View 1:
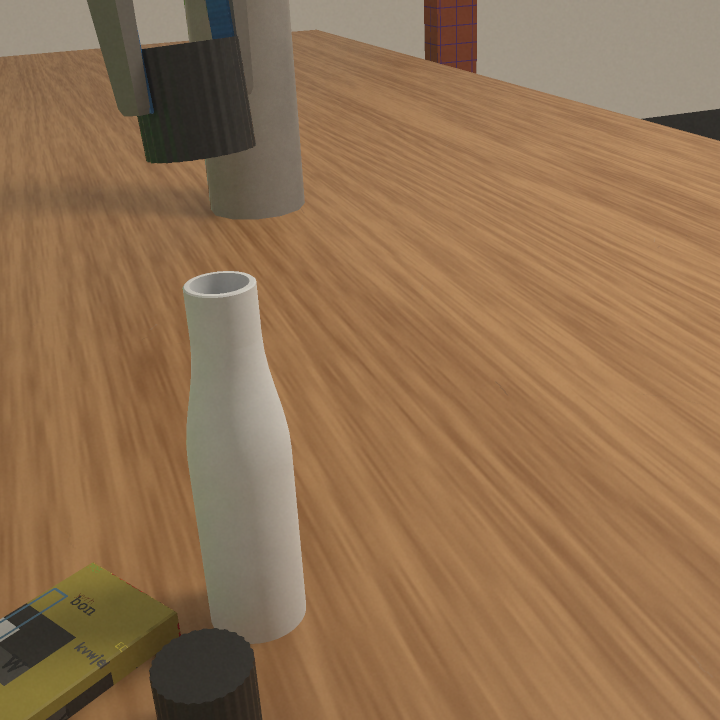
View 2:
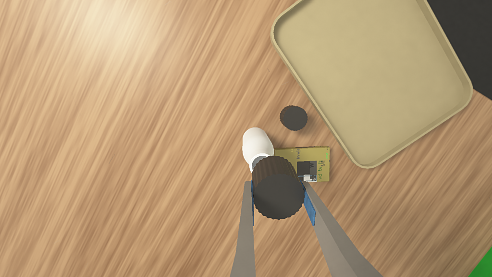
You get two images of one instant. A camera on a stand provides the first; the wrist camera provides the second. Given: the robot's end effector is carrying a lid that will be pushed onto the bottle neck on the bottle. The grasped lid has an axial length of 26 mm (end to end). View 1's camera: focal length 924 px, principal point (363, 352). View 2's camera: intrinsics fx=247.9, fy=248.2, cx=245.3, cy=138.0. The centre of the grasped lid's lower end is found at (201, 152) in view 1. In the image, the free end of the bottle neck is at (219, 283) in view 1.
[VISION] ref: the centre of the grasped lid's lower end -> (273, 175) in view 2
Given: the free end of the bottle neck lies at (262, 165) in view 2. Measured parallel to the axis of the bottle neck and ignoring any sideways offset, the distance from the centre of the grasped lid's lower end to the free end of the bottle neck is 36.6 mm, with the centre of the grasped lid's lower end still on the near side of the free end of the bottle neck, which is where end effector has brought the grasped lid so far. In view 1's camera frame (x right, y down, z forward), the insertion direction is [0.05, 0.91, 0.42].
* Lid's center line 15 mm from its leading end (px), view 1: (190, 90)
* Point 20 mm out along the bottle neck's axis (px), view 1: (210, 211)
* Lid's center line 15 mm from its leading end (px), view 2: (276, 187)
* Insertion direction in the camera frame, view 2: [-0.01, -0.17, 0.98]
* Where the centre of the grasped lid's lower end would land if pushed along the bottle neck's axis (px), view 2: (267, 160)
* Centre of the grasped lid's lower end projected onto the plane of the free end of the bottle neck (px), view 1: (218, 290)
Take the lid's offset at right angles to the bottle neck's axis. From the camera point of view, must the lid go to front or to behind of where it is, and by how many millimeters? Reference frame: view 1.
To behind, 6 mm
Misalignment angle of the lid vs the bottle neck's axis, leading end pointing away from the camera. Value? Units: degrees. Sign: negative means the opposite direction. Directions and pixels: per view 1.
-6
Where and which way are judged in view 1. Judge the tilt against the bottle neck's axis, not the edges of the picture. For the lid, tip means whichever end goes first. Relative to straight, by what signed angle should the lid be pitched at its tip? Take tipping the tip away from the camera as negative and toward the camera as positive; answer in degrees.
-6°
